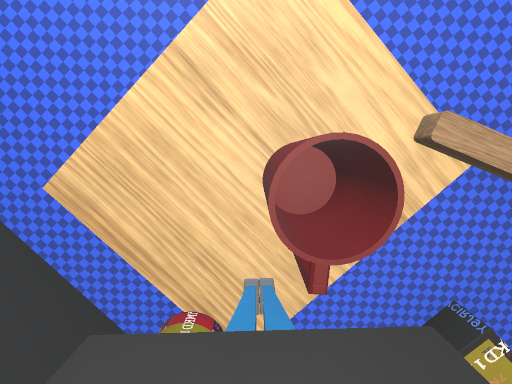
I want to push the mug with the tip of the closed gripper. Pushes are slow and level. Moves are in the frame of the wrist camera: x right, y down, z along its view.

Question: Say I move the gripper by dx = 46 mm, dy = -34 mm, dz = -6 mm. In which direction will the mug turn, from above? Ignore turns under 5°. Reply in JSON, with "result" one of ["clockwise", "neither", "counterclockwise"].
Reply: {"result": "counterclockwise"}

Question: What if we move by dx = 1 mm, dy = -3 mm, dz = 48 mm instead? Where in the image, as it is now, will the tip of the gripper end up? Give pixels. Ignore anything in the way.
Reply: (259, 259)

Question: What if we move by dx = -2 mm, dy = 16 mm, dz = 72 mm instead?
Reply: (255, 270)

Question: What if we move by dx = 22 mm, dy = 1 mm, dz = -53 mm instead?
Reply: (307, 331)

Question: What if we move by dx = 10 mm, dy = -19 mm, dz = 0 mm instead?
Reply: (272, 256)

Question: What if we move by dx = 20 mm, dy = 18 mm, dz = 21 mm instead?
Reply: (283, 295)

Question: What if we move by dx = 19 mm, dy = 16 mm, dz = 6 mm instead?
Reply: (285, 301)

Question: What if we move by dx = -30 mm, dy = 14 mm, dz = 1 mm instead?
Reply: (216, 302)

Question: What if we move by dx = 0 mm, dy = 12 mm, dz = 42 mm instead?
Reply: (258, 278)
